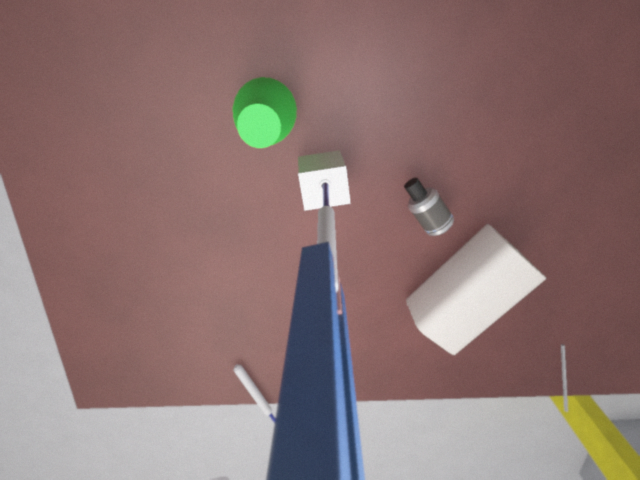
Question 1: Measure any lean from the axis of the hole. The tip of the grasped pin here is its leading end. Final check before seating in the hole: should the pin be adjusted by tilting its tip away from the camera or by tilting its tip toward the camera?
It should be adjusted by tilting its tip 2° away from the camera.
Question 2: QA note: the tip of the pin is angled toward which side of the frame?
Right
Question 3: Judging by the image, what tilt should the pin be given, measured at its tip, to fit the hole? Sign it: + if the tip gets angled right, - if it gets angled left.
-4°
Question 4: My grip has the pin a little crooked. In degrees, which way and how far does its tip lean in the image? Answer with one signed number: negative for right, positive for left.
-4°
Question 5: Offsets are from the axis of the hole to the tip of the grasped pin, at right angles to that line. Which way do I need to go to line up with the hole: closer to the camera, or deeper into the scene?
Deeper into the scene.
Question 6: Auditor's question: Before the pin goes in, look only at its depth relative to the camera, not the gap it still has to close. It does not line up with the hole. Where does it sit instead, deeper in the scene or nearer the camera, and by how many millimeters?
Nearer the camera, 8.7 mm
